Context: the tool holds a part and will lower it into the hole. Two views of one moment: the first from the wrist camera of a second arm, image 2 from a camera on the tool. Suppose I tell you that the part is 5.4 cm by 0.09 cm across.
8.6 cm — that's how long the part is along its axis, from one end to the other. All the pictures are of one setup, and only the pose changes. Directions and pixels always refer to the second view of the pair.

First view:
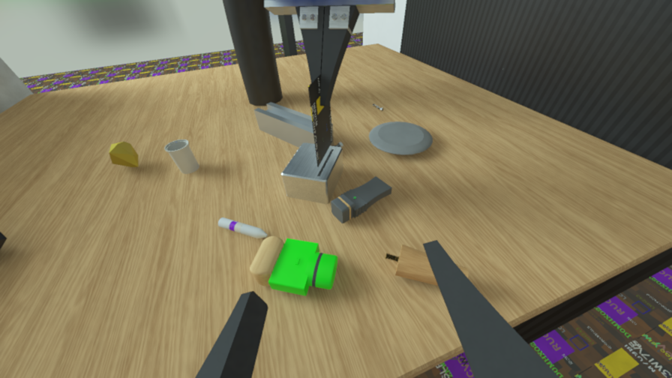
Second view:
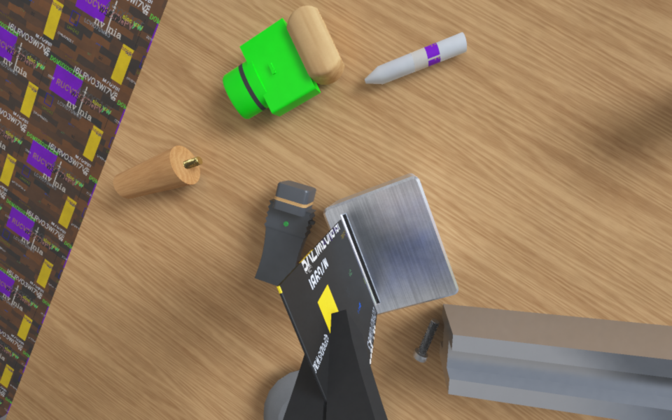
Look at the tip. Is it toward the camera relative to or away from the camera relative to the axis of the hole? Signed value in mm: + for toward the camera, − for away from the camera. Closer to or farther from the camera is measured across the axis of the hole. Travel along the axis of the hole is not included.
0
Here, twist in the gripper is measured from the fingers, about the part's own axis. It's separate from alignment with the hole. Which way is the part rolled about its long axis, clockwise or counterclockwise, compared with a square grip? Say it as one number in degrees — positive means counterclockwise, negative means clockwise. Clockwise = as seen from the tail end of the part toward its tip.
0
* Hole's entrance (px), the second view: (361, 259)
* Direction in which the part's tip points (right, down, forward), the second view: [0.19, -0.16, 0.97]

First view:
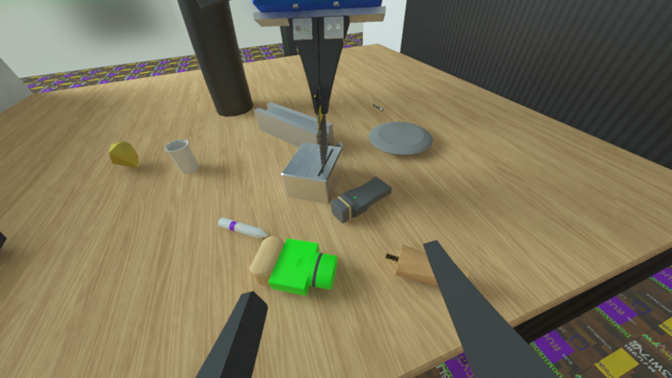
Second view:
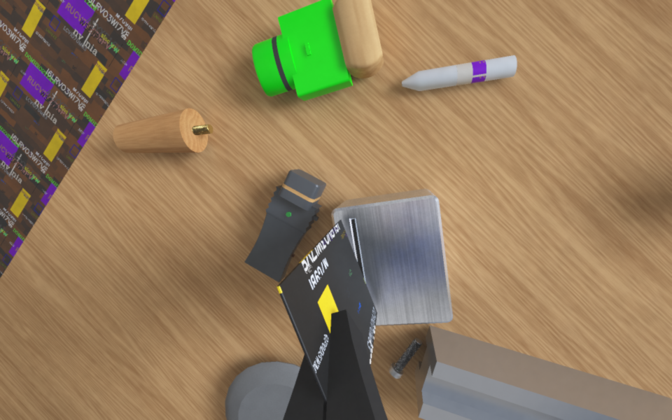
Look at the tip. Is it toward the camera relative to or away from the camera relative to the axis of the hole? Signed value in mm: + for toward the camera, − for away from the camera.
2
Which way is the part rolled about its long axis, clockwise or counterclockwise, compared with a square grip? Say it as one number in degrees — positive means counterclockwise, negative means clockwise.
0
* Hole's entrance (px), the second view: (360, 268)
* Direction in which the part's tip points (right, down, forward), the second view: [0.19, -0.16, 0.97]
